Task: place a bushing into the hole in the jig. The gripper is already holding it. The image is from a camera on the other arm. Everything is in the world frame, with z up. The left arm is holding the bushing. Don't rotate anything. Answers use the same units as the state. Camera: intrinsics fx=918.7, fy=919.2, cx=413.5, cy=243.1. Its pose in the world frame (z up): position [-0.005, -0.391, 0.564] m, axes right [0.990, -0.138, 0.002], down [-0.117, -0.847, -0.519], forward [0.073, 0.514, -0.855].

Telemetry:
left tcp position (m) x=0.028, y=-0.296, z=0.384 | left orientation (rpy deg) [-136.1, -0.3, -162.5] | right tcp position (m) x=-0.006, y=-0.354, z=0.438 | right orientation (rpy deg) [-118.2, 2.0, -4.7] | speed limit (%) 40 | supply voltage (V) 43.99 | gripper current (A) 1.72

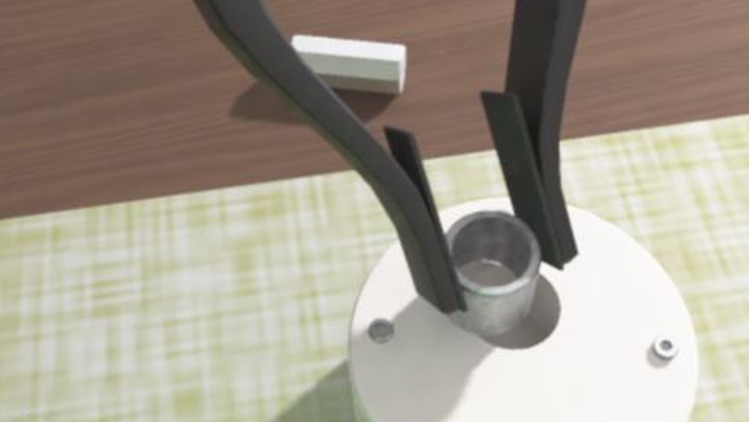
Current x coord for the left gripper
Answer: 0.028
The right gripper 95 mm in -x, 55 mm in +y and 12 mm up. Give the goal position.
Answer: x=-0.101, y=-0.299, z=0.450
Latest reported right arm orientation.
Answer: [-118.2, 2.0, -4.7]
